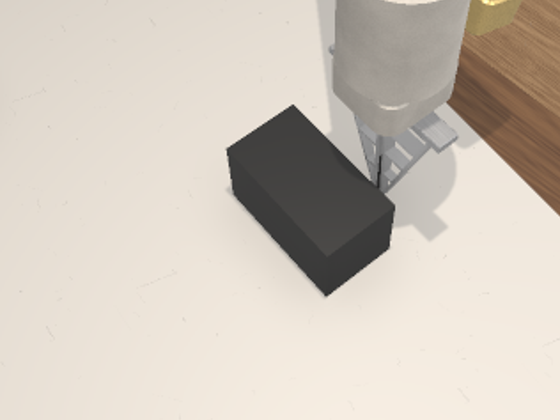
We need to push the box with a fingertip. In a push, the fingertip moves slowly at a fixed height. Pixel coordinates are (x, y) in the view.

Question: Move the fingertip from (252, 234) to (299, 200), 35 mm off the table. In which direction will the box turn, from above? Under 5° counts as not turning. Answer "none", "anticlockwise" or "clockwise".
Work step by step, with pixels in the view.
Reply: In the view, it goes mostly right.
The center of mass is at (309, 199). Projected to the push's height, it's at (309, 193).
The push's line passes through the center of mass.
Pushing right, through the center of mass, slides it with almost no turn.
Answer: none
